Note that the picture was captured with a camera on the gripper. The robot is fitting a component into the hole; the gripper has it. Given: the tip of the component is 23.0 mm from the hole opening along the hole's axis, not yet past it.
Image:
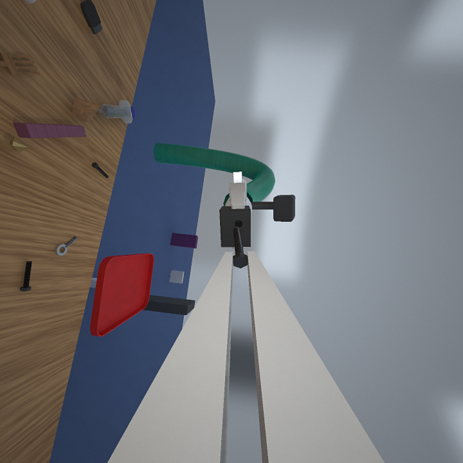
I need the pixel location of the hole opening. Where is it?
(238, 223)
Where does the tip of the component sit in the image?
(236, 229)
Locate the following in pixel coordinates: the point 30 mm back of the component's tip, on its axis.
(239, 254)
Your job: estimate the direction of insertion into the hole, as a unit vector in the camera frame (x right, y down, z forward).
[0.03, -0.26, 0.97]
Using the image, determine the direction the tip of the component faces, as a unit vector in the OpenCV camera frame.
[-0.04, -0.58, 0.82]
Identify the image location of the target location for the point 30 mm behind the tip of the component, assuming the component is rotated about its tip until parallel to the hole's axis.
(236, 240)
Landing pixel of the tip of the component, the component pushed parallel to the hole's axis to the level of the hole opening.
(236, 223)
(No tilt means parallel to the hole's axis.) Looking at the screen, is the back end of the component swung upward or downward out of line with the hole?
downward
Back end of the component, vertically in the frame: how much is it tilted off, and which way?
20°, down
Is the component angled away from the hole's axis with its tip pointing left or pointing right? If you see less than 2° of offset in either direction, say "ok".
Left
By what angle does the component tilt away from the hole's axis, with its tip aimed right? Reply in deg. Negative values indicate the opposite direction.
-4
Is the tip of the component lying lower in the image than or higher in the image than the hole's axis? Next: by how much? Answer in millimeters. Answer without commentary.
Higher, 0.2 mm
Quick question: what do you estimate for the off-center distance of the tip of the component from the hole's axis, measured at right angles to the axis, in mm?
1.6 mm
